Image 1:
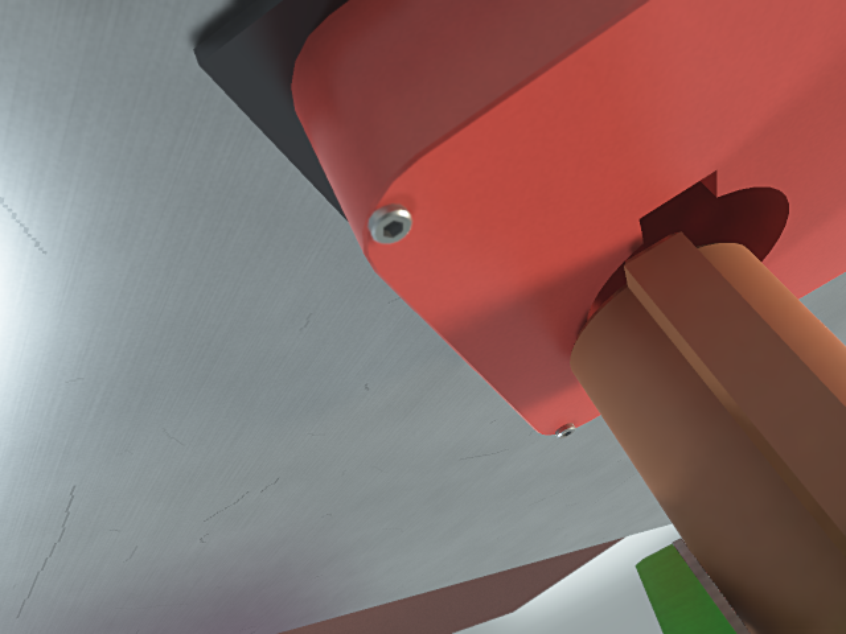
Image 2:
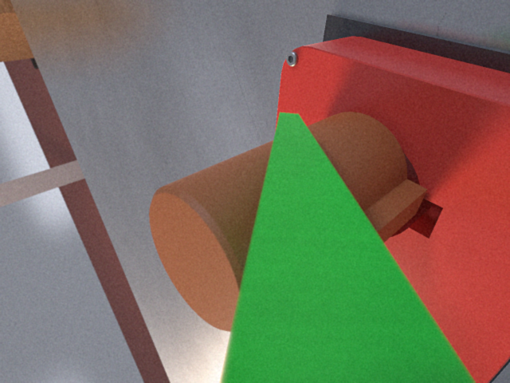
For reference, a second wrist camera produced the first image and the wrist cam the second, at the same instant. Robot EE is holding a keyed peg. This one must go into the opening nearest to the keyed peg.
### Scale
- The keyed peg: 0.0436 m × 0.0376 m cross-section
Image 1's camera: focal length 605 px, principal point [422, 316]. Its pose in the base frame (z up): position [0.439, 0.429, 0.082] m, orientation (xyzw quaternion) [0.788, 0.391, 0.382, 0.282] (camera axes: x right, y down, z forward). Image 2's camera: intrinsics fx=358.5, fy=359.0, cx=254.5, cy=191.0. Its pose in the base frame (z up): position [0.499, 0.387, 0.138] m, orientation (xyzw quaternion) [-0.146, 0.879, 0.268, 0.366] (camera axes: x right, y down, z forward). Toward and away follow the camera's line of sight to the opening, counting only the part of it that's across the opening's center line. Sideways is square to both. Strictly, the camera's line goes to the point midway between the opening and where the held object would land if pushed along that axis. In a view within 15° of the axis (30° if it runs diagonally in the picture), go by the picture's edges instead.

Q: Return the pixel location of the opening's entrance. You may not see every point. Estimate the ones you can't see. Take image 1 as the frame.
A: [685, 277]
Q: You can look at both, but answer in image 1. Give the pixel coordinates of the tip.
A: [656, 313]
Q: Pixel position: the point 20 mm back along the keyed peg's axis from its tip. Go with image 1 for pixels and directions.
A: [727, 401]
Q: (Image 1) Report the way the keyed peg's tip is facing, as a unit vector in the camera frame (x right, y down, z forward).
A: [-0.38, -0.74, 0.56]
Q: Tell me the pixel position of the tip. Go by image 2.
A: [355, 164]
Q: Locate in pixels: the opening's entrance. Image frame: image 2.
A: [363, 186]
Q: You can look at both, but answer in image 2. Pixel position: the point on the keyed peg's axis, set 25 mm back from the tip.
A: [310, 191]
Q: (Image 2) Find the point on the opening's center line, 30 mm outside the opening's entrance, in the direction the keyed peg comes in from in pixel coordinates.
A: [310, 221]
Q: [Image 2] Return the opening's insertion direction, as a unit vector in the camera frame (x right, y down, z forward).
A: [0.72, -0.36, 0.59]
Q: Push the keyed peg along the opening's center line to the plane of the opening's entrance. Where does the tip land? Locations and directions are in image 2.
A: [357, 163]
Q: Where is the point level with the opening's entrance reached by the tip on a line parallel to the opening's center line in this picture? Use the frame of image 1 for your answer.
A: [652, 308]
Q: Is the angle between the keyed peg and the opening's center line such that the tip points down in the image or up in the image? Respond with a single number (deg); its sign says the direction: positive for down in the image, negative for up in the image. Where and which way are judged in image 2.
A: -1
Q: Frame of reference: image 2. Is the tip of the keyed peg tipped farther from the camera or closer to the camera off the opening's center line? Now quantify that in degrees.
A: 0°
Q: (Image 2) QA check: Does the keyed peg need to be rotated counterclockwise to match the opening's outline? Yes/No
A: Yes
